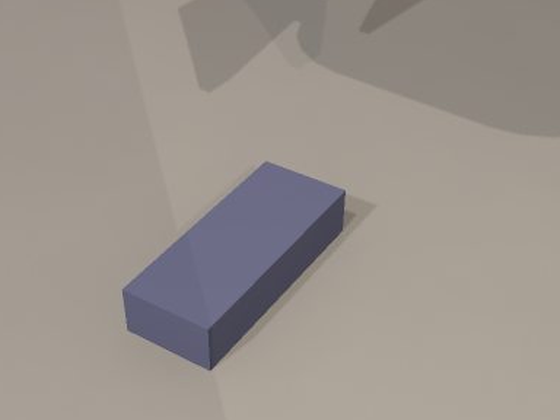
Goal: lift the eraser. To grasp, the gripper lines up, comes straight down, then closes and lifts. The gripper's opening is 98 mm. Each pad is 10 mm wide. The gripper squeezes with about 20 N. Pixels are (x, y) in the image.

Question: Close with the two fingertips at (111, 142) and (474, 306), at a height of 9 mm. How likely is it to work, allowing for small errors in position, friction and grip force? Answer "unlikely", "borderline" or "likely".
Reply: borderline
